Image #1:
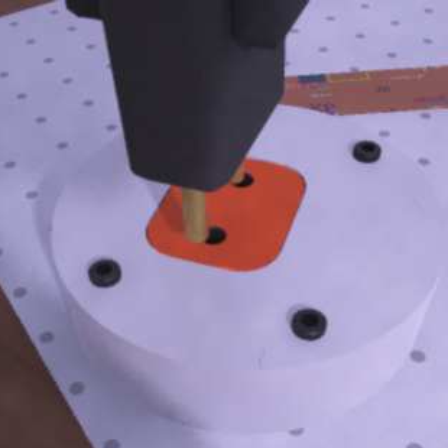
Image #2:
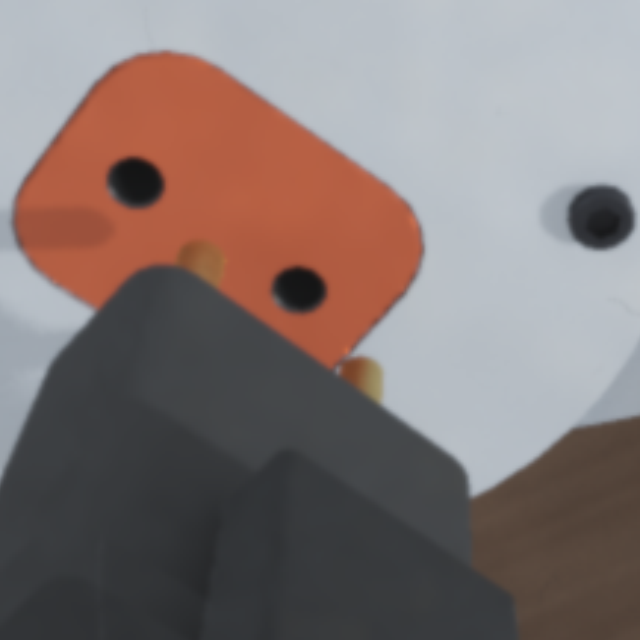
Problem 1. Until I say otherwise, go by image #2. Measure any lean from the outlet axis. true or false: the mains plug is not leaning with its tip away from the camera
true
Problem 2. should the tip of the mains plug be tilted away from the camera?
yes
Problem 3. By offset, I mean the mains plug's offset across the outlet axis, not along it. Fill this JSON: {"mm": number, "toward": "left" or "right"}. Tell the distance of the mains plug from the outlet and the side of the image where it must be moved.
{"mm": 7.2, "toward": "left"}
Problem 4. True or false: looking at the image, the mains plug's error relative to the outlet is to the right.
True
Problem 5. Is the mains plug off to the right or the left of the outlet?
It's off to the right.
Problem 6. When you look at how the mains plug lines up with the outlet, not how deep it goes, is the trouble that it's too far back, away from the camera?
Yes
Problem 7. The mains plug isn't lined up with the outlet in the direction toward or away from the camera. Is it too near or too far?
Too far
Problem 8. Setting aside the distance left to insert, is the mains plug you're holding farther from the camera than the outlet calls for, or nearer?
Farther
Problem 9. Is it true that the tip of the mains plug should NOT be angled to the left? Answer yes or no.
no
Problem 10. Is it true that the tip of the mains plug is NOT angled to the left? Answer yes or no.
yes
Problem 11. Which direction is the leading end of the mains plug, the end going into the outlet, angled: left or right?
right
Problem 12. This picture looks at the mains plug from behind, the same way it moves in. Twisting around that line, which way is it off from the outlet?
Clockwise.
